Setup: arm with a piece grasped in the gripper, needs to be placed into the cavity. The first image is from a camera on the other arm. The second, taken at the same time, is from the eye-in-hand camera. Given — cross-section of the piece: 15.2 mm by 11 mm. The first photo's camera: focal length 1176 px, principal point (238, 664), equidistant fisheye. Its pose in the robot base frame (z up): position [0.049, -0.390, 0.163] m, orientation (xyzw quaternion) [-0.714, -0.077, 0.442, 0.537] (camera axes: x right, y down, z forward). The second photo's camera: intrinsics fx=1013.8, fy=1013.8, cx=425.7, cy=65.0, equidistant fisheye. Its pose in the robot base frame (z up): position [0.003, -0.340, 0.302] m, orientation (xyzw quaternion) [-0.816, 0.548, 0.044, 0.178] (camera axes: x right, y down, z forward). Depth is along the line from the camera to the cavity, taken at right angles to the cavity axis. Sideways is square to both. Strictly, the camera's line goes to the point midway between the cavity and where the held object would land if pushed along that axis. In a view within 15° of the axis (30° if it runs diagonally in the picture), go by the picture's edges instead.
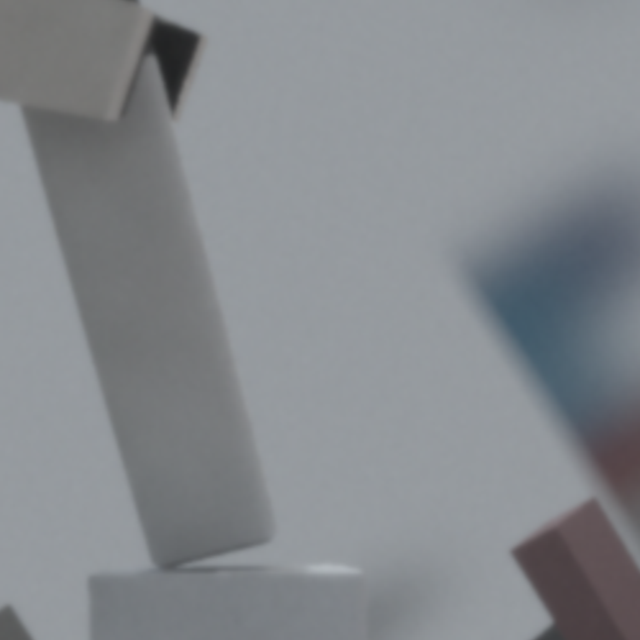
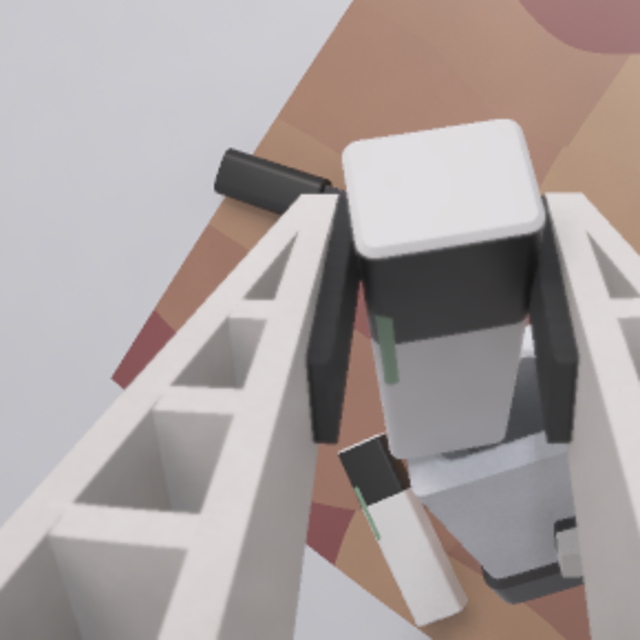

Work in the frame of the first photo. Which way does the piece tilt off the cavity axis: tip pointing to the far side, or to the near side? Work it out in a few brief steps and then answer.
If it were straight, the piece would be seen about 90° from end-on
It's seen about 74° from end-on
Its rear end leans 90 - 74 = 16° to the near side, so its tip points to the far side
=> Far side
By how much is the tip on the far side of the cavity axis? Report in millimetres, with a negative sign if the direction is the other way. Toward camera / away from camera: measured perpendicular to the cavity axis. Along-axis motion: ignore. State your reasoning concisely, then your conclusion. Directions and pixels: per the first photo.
The first photo: tip at (215, 532), cavity at (227, 569)
The second photo: tip at (442, 413), cavity at (489, 405)
Let g be the gap along the axis, d the offset away from the first photo's camera, and s the offset to the right in the first photo
s ≈ -1.0 mm
In the first photo it looks 3.3 mm out along the axis: 1.0 g + 0.03 d = 3.3
In the second photo it looks -5.8 mm across the axis (right is positive): -0.96 d + 0.29 s = -5.8
Solving: g = 3.1 mm, d = 5.7 mm
=> 5.7
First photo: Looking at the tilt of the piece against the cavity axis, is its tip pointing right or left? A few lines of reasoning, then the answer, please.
Tip at (215, 532)
30 mm back along its center line: (124, 201)
If it were straight, that would be at (212, 203)
The difference has a component of 83.5 px left
At about 11.54 px/mm, that's 83.5 / 11.54 = 7.2 mm
Its rear end leans asin(7.2 / 30) = 14° that way, so its tip points right
=> Right
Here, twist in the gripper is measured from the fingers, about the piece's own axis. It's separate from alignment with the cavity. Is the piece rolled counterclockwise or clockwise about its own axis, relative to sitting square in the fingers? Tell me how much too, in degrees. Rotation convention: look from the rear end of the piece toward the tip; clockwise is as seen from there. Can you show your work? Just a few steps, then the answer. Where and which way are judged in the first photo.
Across its tip, its midline runs from (162, 545) to (269, 518)
Square in the fingers, that would run from (163, 542) to (269, 521)
So it's rolled about 10° counterclockwise
=> Counterclockwise, 10°
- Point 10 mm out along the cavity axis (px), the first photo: (226, 450)
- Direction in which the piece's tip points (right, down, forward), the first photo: [0.25, 0.89, 0.39]
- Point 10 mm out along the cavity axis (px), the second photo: (465, 369)
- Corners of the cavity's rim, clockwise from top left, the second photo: (425, 386), (537, 349), (557, 423), (439, 461)
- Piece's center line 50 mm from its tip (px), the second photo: (442, 237)
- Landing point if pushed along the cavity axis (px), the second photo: (450, 424)
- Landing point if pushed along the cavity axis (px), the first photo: (216, 567)
